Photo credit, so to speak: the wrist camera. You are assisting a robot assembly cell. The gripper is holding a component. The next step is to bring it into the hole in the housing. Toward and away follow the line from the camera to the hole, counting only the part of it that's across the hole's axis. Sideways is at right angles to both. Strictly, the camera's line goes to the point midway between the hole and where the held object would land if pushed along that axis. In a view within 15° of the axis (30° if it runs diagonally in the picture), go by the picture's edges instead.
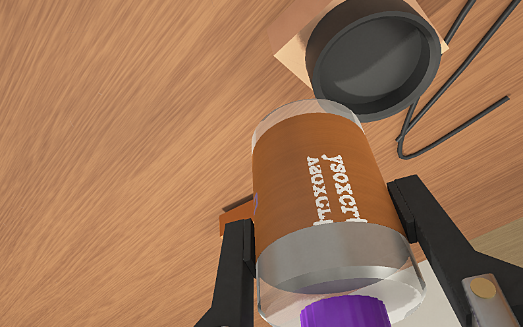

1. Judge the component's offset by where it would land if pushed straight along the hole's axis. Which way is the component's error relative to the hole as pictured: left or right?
Left
